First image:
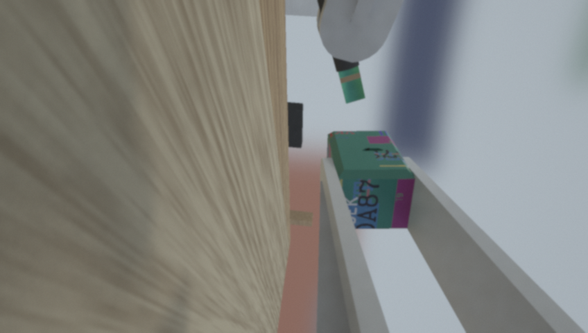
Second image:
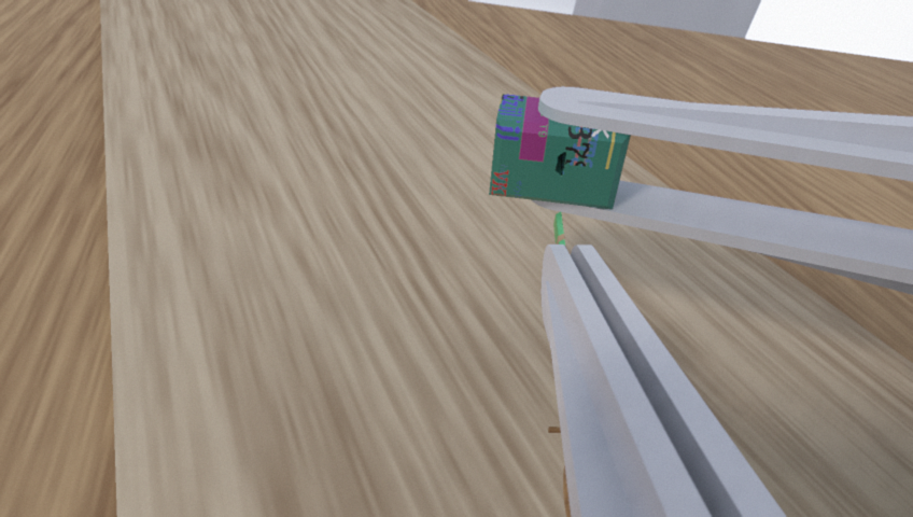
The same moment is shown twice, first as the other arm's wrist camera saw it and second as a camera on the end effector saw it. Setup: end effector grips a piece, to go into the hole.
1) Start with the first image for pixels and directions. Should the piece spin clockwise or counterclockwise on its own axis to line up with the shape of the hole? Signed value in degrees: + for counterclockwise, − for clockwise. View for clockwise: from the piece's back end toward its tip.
-1

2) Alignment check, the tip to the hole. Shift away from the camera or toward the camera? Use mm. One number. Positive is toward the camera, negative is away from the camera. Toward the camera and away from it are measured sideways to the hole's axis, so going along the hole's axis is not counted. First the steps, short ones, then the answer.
The first image: tip at (355, 100), hole at (372, 149)
The second image: tip at (556, 219), hole at (560, 163)
Let g be the gap along the axis, d the offset away from the first image's camera, and s the offset to the right in the first image
s ≈ -5.2 mm
In the first image it looks 11.7 mm out along the axis: 0.91 g + 0.41 d + 0.01 s = 11.7
In the second image it looks -0.7 mm across the axis (right is positive): -0.94 d + 0.34 s = -0.7
Solving: g = 13.4 mm, d = -1.1 mm
Answer: -1.1

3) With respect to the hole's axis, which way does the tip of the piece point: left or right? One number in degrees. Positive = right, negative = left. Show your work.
Tip at (355, 100)
10 mm back along its center line: (346, 62)
If it were straight, that would be at (358, 59)
The difference has a component of 11.1 px left
At about 4.32 px/mm, that's 11.1 / 4.32 = 2.6 mm
Its back end leans asin(2.6 / 10) = 15° that way, so its tip points right
Answer: 15

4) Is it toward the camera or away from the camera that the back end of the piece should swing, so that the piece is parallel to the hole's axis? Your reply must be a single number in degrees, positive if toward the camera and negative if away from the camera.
-11

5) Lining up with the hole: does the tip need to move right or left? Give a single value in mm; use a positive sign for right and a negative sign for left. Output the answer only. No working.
5.2

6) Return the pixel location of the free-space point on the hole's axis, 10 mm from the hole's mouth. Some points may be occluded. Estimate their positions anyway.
(375, 113)

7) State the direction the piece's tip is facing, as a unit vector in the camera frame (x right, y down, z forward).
[0.30, 0.78, 0.55]

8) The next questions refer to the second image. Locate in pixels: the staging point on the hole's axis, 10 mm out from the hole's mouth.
(560, 187)

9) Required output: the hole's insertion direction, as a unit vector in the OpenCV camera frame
[0.15, -0.58, 0.80]

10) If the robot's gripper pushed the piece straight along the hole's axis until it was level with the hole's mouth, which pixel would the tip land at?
(557, 186)

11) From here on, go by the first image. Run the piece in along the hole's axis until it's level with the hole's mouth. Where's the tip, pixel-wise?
(351, 149)
